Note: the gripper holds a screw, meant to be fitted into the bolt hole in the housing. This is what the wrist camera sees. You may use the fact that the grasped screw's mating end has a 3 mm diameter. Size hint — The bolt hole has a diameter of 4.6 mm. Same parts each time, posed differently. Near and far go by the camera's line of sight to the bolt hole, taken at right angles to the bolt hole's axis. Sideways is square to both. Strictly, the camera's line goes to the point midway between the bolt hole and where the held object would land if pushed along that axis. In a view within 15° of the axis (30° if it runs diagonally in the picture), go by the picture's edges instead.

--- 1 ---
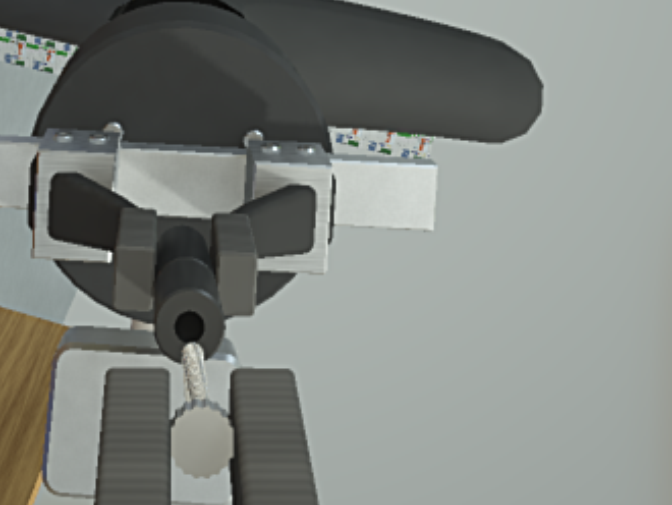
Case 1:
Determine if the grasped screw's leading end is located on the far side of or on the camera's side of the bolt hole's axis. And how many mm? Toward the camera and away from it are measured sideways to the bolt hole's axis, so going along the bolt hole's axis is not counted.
0 mm
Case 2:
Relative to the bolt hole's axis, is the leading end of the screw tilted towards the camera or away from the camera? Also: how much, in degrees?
0.0°
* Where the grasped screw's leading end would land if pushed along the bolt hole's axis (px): (189, 327)

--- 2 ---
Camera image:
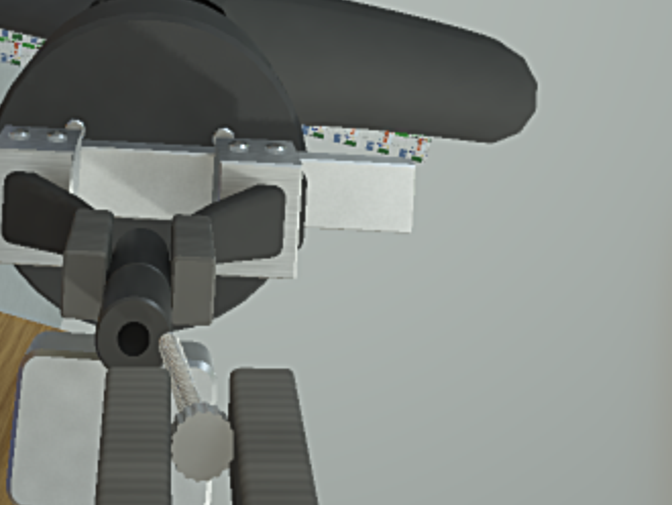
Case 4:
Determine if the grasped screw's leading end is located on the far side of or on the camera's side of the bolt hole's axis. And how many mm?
0 mm
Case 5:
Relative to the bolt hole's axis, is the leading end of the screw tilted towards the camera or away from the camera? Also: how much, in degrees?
Towards, 3.9°
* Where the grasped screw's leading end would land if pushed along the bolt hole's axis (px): (168, 339)

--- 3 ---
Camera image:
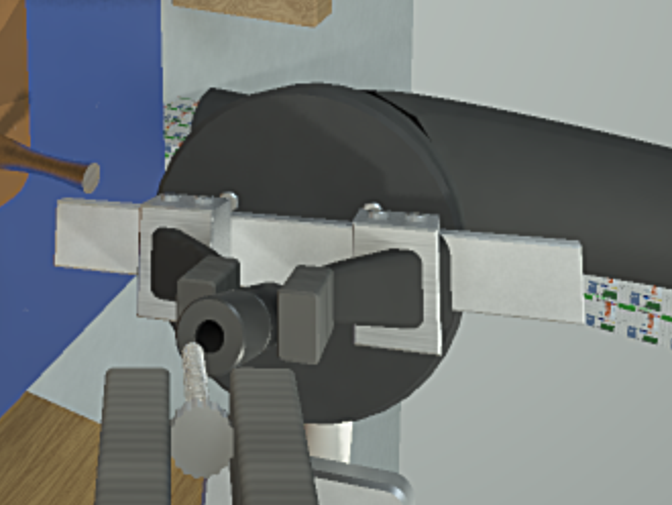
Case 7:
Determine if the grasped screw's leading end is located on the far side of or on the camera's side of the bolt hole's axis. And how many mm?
0 mm
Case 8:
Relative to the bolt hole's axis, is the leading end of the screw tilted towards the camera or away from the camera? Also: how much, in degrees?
Away, 12.8°
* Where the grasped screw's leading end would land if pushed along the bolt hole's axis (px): (213, 344)

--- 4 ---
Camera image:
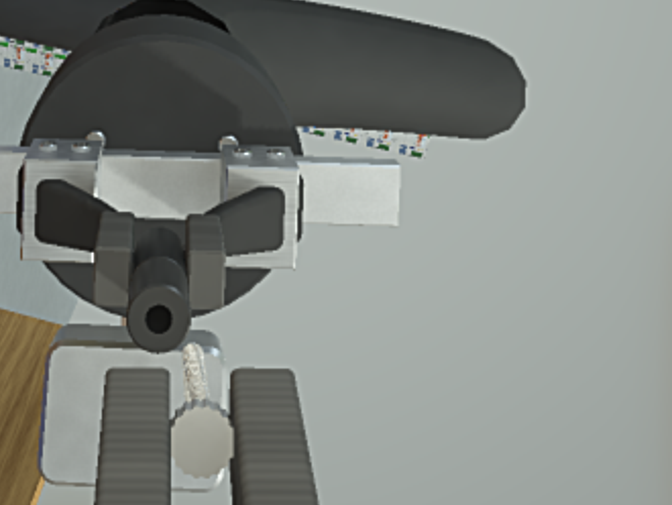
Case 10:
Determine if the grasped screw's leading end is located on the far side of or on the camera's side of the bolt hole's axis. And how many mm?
Camera's side, 3 mm
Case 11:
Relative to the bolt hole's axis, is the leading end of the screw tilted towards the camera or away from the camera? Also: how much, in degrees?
0.0°
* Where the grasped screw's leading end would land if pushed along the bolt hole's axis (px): (186, 299)
